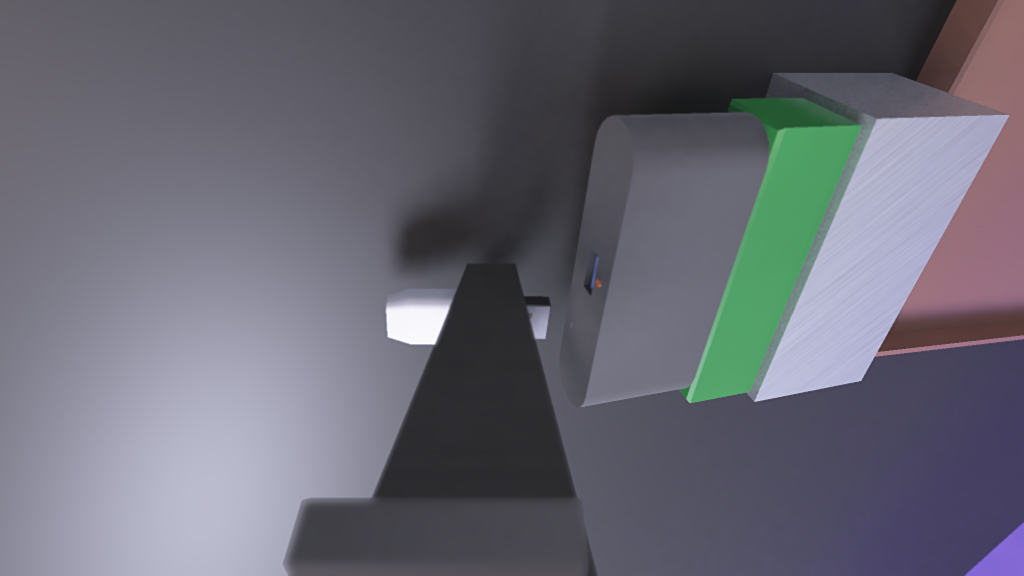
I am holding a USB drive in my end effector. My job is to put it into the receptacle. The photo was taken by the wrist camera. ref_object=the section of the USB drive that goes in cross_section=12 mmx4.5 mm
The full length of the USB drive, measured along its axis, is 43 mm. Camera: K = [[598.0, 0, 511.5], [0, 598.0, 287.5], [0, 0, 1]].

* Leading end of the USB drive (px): x=547, y=317
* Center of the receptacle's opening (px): x=590, y=271
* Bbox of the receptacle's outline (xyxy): [583, 246, 598, 296]
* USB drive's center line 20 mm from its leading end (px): x=475, y=317
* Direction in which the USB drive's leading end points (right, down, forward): [0.99, 0.02, 0.12]
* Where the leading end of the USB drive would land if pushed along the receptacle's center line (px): x=577, y=313
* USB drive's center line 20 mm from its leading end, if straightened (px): x=477, y=327
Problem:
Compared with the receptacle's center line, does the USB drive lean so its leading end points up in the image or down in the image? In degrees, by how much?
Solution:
8° down
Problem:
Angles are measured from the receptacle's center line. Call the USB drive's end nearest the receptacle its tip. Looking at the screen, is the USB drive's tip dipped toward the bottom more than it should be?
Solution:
Yes
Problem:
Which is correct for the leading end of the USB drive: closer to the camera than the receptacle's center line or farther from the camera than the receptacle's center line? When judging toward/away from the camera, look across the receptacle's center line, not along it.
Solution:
Farther
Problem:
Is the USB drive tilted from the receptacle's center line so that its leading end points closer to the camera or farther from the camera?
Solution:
Closer
